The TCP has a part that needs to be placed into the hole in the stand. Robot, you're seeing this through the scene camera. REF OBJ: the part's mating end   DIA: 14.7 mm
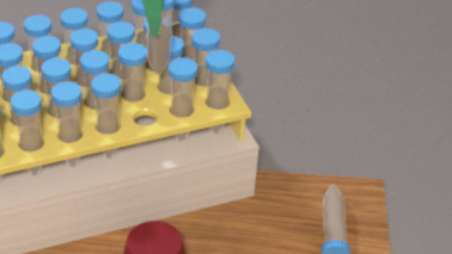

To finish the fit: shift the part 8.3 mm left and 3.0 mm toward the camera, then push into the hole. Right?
No. Tilt the part's top 7° away from the camera, pivoting on its tip. Then make that move, and guide it straight in.

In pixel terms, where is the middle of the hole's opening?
[145, 117]

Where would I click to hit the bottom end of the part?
[158, 72]

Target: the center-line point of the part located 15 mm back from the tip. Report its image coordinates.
[158, 55]

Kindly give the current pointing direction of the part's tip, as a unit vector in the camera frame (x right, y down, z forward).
[-0.01, 0.65, 0.76]

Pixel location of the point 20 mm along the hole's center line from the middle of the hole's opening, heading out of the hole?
[145, 93]

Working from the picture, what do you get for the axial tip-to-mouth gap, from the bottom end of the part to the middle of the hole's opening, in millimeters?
34.5 mm

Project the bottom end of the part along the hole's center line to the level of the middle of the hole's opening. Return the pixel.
[158, 114]

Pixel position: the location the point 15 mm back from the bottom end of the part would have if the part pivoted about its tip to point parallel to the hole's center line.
[158, 53]
